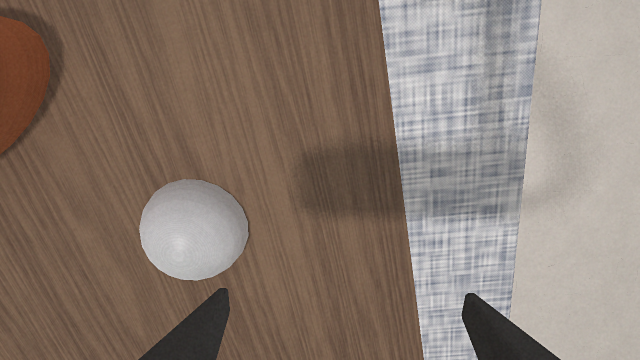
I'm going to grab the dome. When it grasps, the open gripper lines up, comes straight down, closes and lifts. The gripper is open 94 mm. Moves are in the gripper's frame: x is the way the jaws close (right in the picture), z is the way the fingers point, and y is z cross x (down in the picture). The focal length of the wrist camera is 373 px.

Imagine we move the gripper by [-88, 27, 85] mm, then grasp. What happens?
It's held firmly, and lifts cleanly.
